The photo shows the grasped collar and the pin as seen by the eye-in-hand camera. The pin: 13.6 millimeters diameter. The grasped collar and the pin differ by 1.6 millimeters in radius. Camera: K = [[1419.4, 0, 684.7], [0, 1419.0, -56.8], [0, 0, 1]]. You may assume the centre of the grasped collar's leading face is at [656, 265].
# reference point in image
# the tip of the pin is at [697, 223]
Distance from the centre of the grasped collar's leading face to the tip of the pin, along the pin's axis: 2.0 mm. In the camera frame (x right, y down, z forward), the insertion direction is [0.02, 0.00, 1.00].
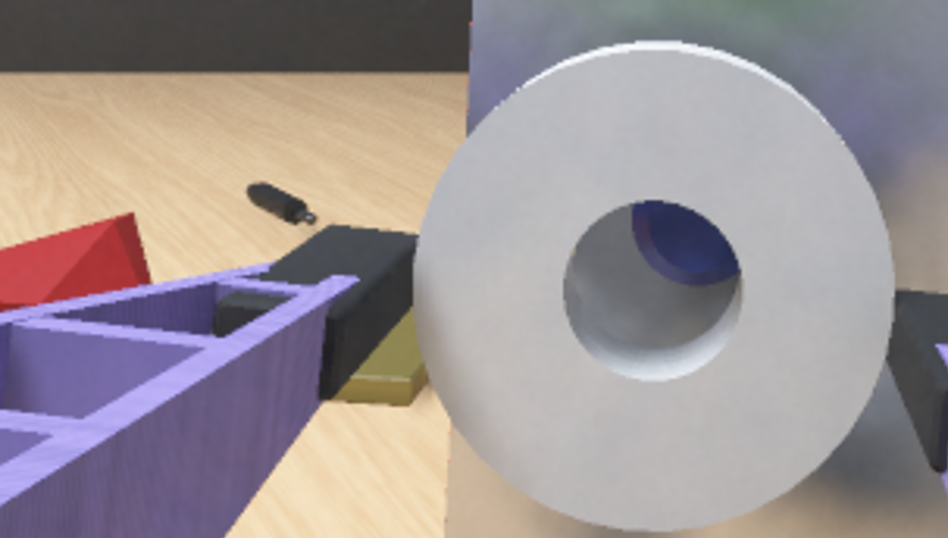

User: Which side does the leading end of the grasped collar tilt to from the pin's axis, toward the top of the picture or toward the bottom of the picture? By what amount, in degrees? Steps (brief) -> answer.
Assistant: Leading end at [656, 265]
10 mm back along its center line: [653, 289]
If it were straight, that would be at [652, 288]
The difference has a component of 0.6 px toward the bottom of the picture
At about 10.74 px/mm, that's 0.6 / 10.74 = 0.1 mm
Its rear end leans asin(0.1 / 10) = 1° that way, so its leading end points toward the top of the picture
Final answer: 1° up
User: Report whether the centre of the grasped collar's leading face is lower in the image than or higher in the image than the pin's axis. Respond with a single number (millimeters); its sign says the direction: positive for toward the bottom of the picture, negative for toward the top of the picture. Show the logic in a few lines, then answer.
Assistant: Leading end at [656, 265], pin at [697, 223]
Gap along the axis ≈ 2.0 mm
Pushed straight on, it lands at [657, 260]
Its miss has a component of 37.3 px toward the bottom of the picture
Scale that way ≈ 9.85 px/mm
Offset = 37.3 / 9.85 = 3.8 mm
Final answer: 3.8
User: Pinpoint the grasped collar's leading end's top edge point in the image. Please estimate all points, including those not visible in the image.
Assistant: [656, 41]
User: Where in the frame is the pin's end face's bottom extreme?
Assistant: [697, 272]
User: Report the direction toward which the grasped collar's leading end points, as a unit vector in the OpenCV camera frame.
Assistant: [0.01, 0.00, 1.00]
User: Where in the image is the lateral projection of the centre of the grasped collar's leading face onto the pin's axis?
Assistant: [697, 227]
